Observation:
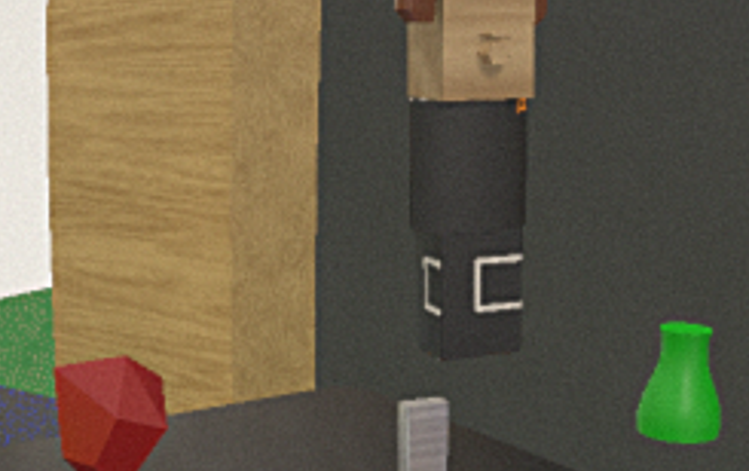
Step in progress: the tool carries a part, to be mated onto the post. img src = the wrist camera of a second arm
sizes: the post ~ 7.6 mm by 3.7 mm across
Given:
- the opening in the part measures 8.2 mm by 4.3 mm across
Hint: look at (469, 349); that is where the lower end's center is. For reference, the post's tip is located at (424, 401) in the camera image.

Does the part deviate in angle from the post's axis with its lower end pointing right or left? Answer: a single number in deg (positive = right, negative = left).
+2
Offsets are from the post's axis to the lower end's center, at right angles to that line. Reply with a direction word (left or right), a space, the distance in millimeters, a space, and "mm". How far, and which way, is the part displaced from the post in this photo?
right 7.1 mm
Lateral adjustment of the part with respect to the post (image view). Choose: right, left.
Left
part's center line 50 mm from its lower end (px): (469, 39)
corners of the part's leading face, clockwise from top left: (416, 347), (496, 337), (522, 351), (440, 361)
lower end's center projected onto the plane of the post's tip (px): (467, 407)
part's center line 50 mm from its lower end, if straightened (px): (482, 39)
